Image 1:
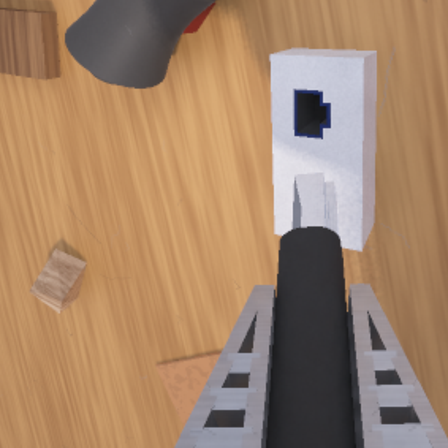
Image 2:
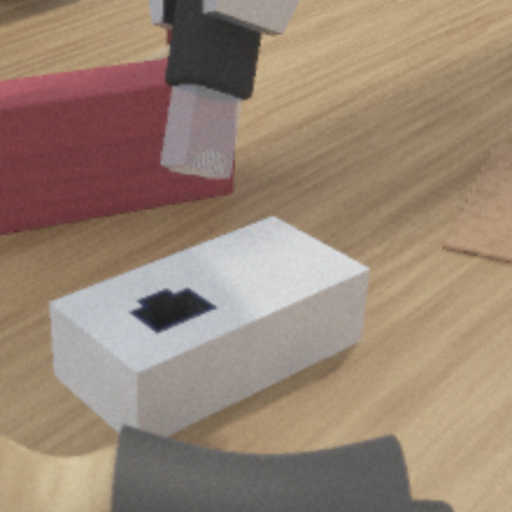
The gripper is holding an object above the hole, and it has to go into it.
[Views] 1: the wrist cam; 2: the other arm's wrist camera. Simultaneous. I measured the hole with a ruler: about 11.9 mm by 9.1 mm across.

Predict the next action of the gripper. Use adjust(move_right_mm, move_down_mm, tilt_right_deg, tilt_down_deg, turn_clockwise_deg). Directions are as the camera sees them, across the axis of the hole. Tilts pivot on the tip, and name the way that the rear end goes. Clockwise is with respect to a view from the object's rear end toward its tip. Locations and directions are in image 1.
adjust(-9.0, -11.9, -19, -26, 2)
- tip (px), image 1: [312, 189]
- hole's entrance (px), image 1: [308, 113]
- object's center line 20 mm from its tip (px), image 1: [312, 273]
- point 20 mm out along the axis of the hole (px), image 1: [277, 135]
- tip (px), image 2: [195, 172]
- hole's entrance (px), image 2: [173, 310]
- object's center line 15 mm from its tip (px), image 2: [208, 91]
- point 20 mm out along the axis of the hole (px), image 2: [173, 212]
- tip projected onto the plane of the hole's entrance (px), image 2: [193, 269]
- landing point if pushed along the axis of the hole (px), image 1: [338, 158]
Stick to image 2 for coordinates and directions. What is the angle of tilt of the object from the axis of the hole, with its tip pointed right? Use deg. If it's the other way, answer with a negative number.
-8
